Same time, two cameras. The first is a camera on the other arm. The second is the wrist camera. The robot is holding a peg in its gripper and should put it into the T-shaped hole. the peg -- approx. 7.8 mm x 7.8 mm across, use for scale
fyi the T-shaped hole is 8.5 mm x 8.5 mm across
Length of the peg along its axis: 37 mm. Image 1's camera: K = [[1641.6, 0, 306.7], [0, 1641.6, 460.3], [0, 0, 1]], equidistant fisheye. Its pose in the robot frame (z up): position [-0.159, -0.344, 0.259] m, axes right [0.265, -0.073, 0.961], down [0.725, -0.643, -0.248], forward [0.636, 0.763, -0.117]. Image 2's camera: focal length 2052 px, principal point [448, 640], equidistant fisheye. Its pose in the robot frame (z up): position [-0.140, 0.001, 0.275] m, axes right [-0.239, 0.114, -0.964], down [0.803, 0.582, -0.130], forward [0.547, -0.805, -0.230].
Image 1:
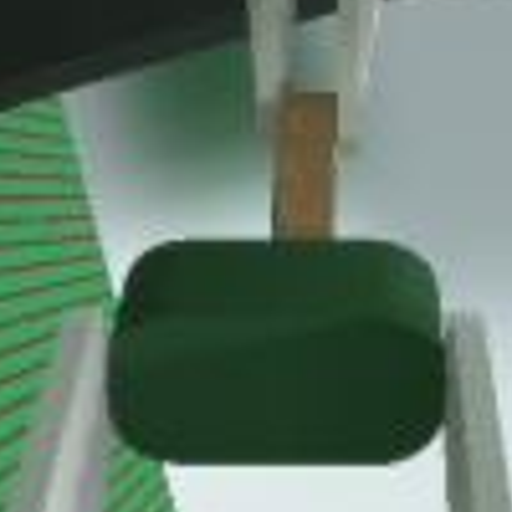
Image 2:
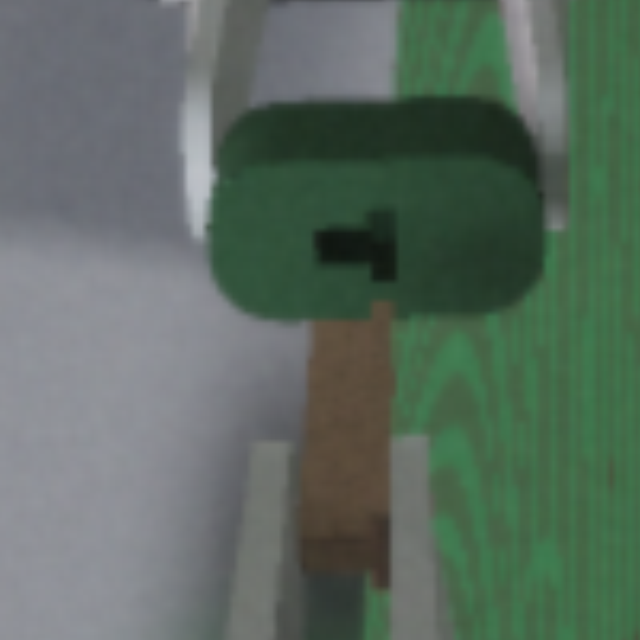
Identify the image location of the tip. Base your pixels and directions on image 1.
[303, 232]

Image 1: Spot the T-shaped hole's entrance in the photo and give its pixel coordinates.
[300, 315]

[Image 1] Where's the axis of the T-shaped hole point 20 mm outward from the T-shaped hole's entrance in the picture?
[303, 226]

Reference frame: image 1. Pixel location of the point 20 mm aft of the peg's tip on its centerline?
[306, 157]

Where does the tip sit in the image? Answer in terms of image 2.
[353, 333]

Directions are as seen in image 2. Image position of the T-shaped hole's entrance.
[355, 246]

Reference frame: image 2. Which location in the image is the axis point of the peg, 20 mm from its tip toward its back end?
[349, 445]

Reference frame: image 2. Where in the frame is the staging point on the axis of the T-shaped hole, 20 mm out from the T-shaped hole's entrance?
[352, 341]

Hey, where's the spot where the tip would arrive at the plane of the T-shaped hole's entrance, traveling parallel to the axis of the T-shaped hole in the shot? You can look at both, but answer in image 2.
[355, 246]

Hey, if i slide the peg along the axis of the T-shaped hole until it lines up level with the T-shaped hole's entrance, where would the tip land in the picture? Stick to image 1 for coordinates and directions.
[300, 315]

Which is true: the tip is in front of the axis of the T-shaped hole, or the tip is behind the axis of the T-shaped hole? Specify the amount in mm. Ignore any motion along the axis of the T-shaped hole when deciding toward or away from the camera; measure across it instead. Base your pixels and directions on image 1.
0 mm

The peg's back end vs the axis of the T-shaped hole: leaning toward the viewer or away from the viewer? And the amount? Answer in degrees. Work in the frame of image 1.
0 degrees

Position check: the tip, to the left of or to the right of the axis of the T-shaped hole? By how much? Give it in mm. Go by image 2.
0 mm
